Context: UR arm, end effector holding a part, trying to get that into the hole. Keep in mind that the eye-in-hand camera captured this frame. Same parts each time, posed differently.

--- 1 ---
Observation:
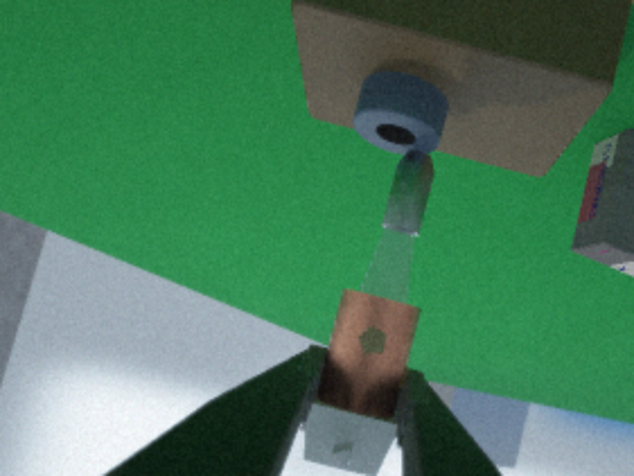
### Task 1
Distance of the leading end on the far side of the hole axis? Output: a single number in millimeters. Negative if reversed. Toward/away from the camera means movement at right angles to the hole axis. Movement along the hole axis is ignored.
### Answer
+6
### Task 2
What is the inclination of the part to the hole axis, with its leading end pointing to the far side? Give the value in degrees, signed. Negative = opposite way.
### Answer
-9
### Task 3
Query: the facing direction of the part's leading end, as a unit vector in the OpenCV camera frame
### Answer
[0.25, -0.97, -0.08]

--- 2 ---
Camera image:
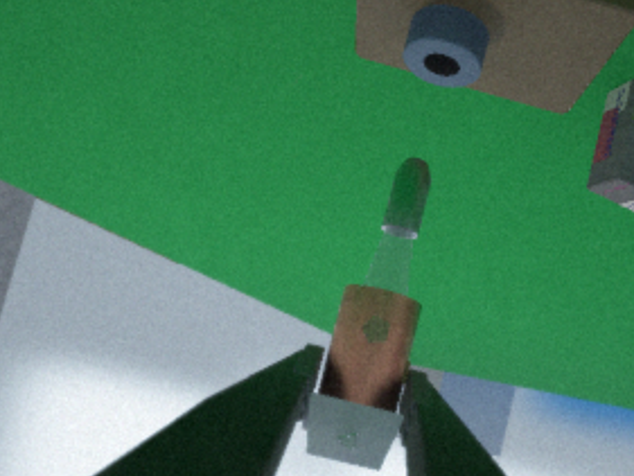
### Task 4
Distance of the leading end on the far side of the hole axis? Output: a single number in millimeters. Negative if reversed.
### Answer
0
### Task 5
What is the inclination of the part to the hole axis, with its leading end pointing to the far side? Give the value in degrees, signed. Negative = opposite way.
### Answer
0
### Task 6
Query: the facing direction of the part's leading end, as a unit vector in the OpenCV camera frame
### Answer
[0.24, -0.97, 0.08]

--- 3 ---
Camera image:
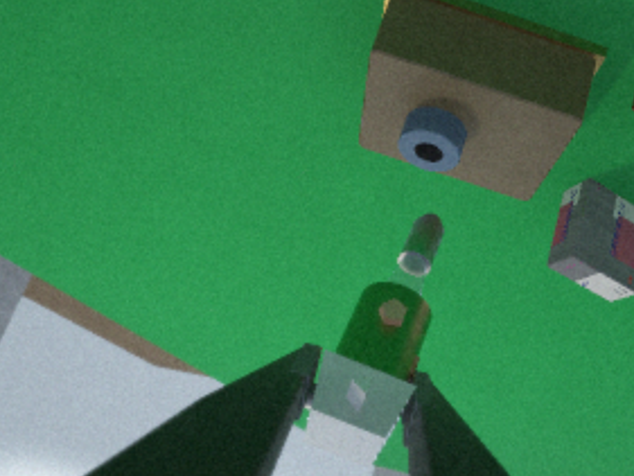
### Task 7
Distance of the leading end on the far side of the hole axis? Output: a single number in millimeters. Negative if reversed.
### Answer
-9
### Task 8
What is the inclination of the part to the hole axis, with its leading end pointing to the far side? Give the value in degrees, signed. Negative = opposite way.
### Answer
+17
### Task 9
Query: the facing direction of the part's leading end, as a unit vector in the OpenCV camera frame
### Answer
[0.31, -0.78, 0.54]

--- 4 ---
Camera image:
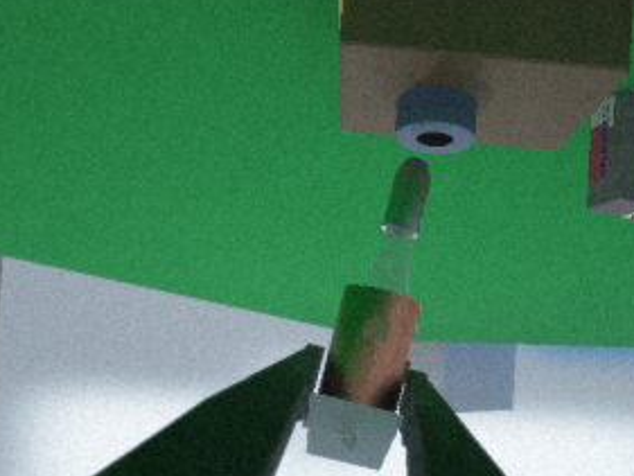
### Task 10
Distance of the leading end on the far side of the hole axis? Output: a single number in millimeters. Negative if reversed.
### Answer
-2
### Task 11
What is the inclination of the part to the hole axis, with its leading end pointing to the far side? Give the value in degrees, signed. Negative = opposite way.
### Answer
+3
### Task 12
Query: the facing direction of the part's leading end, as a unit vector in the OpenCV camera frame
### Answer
[0.24, -0.97, 0.08]

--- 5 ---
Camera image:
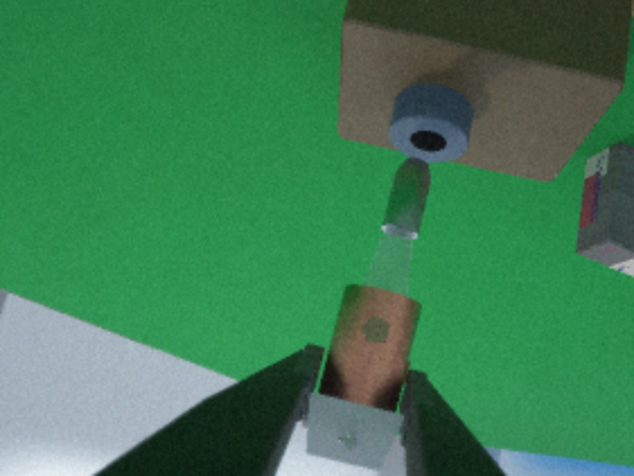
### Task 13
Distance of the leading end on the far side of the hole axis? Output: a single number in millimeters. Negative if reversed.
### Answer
0
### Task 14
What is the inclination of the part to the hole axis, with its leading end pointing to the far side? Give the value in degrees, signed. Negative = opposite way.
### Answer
-7
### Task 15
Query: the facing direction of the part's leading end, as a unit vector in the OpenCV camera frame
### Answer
[0.24, -0.97, 0.08]

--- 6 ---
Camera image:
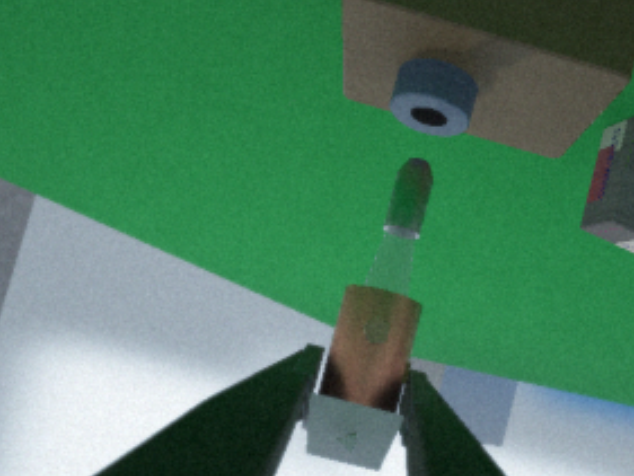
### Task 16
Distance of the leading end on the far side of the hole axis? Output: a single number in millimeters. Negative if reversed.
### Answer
+2
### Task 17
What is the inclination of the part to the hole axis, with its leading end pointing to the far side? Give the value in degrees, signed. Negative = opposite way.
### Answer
+1
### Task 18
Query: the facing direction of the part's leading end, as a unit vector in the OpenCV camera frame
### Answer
[0.25, -0.97, 0.07]

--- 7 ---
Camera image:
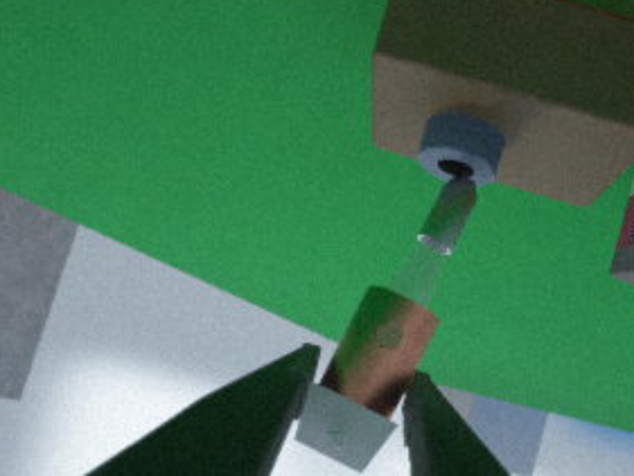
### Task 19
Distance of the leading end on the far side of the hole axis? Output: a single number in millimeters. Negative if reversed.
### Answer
+1
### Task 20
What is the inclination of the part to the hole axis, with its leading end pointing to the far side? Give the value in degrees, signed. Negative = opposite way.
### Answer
+1
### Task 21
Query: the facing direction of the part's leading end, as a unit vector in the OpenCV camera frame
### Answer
[0.45, -0.89, 0.08]

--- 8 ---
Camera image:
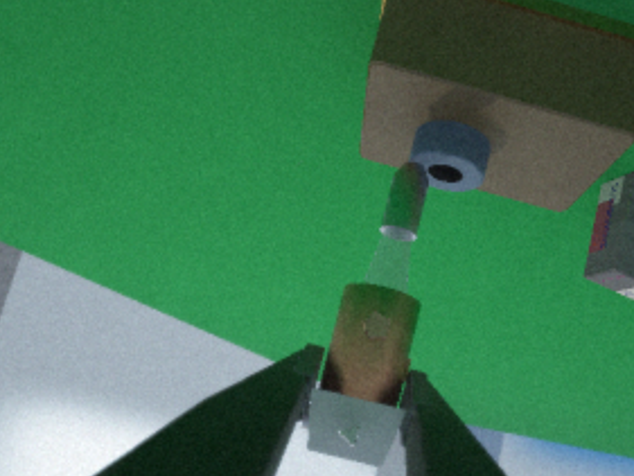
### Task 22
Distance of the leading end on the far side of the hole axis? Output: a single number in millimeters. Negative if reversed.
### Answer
-4
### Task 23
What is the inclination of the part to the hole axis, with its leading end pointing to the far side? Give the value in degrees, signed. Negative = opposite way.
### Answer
0
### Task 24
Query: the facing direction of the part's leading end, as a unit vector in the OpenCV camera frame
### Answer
[0.23, -0.96, 0.14]
